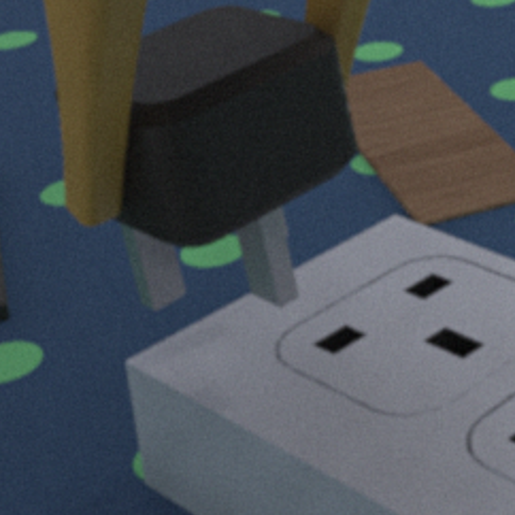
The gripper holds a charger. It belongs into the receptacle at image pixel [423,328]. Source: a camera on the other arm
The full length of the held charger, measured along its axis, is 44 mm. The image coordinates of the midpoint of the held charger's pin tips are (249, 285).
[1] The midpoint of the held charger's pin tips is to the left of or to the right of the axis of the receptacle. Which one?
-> Left
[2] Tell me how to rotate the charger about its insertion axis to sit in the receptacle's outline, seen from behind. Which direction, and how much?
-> Counterclockwise, 3 degrees
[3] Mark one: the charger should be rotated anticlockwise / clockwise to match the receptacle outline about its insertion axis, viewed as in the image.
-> anticlockwise
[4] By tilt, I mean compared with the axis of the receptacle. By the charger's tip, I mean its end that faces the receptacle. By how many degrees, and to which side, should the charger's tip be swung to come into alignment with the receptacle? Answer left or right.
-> 6 degrees, left
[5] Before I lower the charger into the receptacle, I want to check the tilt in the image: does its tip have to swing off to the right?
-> No
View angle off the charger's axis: 62°
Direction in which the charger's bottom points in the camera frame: [0.15, 0.93, 0.33]
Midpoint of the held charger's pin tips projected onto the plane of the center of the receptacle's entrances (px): (258, 351)
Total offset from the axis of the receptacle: 28.6 mm
